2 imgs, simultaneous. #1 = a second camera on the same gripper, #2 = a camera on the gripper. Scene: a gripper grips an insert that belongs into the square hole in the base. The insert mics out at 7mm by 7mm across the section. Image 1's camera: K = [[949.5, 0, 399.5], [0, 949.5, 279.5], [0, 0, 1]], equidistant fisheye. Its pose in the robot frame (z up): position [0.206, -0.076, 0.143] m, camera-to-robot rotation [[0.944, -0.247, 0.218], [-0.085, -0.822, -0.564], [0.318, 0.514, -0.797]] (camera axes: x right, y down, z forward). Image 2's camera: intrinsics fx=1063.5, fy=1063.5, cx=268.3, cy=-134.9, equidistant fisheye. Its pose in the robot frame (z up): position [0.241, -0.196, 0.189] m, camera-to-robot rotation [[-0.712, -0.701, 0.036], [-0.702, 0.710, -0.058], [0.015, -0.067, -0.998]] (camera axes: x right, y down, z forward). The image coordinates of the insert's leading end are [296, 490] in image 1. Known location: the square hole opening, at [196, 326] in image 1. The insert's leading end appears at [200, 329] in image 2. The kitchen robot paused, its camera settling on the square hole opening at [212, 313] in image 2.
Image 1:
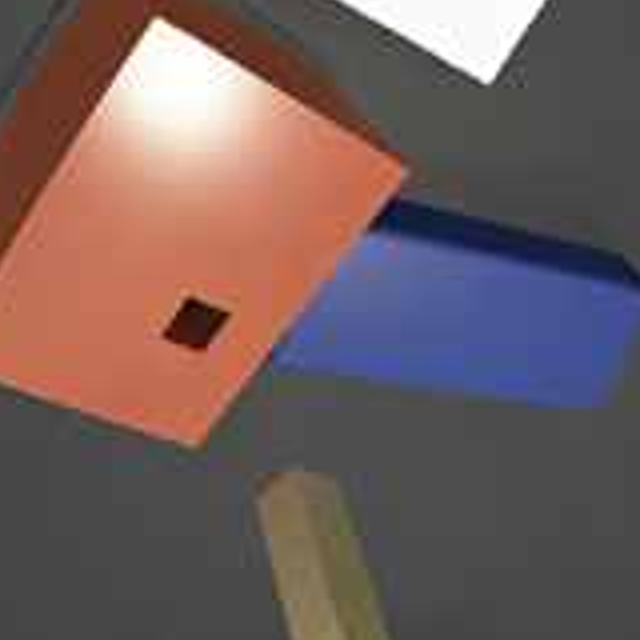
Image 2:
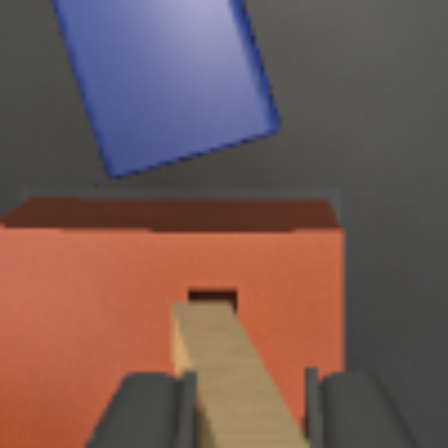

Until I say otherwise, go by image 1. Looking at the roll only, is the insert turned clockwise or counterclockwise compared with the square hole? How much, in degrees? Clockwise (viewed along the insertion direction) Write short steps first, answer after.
Across its leading end, its midline runs from [278, 507] to [314, 474]
Matched to the square hole, that would run from [278, 507] to [314, 474]
So it's rolled about 0°
Answer: 0 deg

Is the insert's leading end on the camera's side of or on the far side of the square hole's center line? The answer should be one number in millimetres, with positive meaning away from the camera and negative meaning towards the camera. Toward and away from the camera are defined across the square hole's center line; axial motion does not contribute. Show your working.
Image 1: leading end at [296, 490], square hole at [196, 326]
Image 2: leading end at [200, 329], square hole at [212, 313]
Let g be the gap along the axis, d the offset away from image 1's camera, and s the offset to the right in image 1
s ≈ 3.7 mm
In image 1 it looks 22.3 mm out along the axis: 0.63 g + 0.77 d - 0.02 s = 22.3
In image 2 it looks 2.3 mm out along the axis: 0.25 g - 0.84 d - 0.48 s = 2.3
Solving: g = 30.4 mm, d = 4.2 mm
Answer: 4.2

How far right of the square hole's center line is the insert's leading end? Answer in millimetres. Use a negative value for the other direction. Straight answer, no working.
3.7

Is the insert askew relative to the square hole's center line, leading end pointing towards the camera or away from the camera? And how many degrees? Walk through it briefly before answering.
If it were straight, the insert would be seen about 51° from end-on
It's seen about 56° from end-on
Its rear end leans 56 - 51 = 5° away from the camera, so its leading end points towards the camera
Answer: Towards, 5 deg
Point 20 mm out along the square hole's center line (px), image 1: [234, 422]
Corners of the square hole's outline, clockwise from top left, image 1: [189, 297], [231, 315], [203, 354], [160, 337]
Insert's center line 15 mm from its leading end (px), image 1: [328, 598]
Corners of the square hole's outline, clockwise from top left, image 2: [187, 289], [236, 289], [236, 335], [188, 335]
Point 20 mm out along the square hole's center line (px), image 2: [206, 349]
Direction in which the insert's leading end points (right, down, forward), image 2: [-0.16, 0.16, 0.97]
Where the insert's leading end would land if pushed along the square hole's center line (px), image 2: [210, 277]
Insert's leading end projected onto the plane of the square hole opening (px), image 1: [229, 338]
